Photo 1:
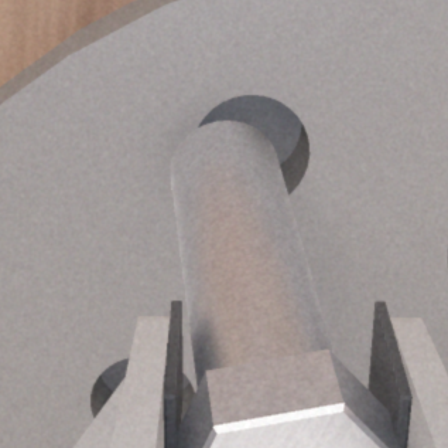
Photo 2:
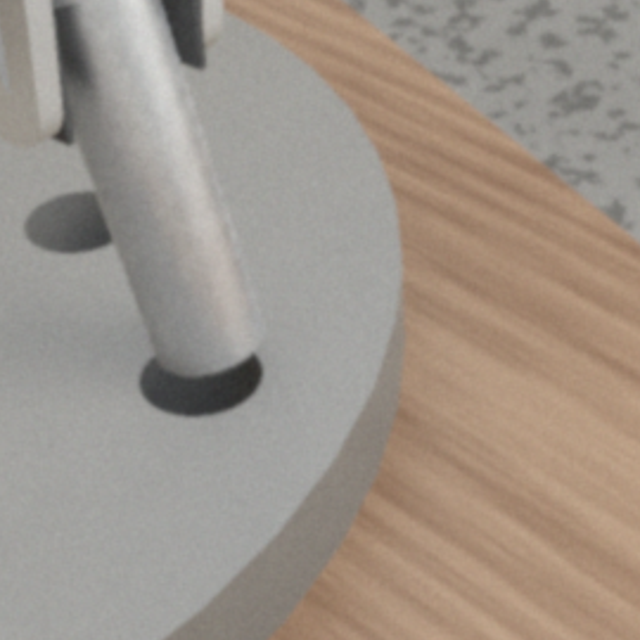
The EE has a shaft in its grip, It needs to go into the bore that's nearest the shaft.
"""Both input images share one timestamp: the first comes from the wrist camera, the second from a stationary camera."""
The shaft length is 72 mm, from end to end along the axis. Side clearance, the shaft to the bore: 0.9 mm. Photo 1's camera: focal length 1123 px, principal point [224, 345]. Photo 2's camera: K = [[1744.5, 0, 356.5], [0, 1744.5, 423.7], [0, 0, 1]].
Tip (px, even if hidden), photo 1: [223, 164]
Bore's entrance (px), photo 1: [250, 153]
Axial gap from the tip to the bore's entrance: 1.3 mm
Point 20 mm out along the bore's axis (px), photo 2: [186, 266]
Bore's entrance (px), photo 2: [201, 376]
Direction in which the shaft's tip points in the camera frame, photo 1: [-0.10, -0.61, 0.79]
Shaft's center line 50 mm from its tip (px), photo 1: [264, 366]
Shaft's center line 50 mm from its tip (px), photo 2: [111, 53]
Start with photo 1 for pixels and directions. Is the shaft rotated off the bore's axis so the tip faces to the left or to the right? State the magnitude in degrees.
Left, 3°
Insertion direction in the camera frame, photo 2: [0.05, 0.76, 0.65]
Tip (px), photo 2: [213, 351]
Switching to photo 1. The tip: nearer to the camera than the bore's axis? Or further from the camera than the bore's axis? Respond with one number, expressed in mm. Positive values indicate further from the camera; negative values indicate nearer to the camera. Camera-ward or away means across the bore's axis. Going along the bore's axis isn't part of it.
0.8
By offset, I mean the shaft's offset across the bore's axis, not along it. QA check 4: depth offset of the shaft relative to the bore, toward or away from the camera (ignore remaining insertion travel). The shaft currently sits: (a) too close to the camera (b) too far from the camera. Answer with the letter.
b
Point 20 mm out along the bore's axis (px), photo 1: [257, 199]
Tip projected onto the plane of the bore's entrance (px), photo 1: [222, 161]
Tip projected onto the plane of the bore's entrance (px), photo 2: [214, 358]
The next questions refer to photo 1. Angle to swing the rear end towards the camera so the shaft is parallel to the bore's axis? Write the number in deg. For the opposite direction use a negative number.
10
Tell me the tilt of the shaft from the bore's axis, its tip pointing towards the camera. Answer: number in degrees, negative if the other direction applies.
10
